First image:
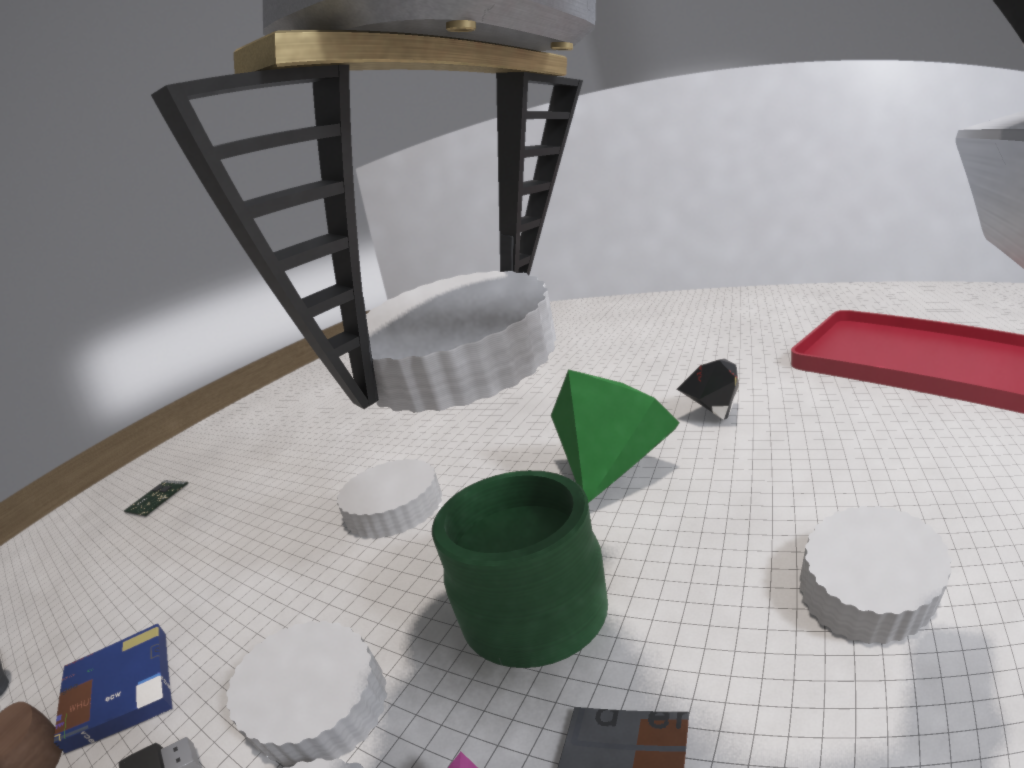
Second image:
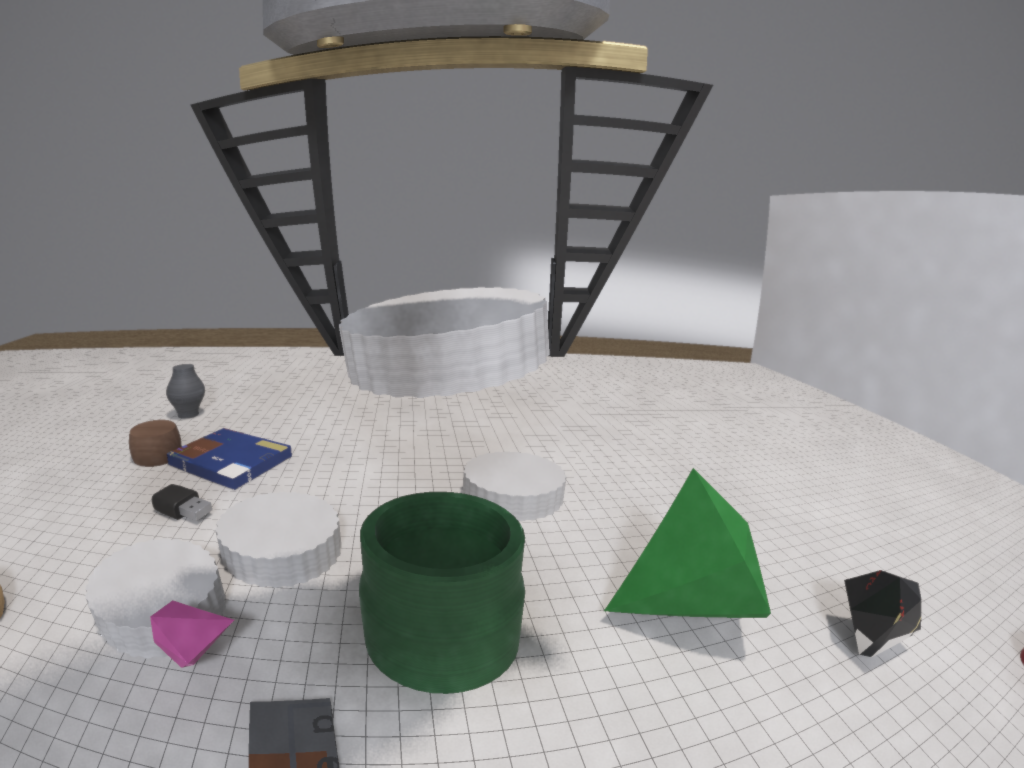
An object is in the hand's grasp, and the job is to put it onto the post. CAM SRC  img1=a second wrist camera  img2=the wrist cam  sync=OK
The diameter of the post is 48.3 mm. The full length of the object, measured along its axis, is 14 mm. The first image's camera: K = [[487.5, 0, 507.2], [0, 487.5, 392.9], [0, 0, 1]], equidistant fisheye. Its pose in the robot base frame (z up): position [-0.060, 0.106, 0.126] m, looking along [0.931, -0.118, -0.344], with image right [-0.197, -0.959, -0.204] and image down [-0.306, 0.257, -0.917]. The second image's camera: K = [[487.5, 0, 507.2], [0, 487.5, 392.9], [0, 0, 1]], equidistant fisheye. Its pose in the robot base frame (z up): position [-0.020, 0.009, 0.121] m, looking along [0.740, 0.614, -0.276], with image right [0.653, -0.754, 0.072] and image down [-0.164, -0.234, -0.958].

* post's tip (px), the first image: (508, 510)
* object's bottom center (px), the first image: (457, 355)
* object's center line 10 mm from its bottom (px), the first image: (447, 321)
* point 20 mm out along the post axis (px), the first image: (493, 452)
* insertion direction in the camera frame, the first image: [0.20, 0.92, 0.34]
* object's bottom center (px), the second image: (448, 358)
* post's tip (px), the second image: (442, 528)
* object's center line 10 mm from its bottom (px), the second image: (443, 321)
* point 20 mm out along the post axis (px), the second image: (443, 466)
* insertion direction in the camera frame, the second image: [-0.07, 0.96, 0.28]
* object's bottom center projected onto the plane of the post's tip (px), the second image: (443, 520)
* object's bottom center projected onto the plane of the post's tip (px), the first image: (496, 508)
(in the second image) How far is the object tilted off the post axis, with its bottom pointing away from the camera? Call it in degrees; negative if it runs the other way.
5.3
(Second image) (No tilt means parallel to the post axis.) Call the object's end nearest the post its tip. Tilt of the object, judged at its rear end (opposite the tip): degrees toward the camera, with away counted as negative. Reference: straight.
5.3°
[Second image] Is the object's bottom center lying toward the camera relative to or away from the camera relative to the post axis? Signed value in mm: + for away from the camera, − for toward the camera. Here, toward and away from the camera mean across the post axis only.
4.2
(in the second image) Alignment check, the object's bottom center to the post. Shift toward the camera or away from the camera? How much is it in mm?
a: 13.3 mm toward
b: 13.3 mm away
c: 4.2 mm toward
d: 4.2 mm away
c
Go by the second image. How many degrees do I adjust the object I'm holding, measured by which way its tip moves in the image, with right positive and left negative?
-9.0°
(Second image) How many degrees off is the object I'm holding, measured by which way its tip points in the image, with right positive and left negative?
9.0°
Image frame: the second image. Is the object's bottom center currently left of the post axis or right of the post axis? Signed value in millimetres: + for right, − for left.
0.1
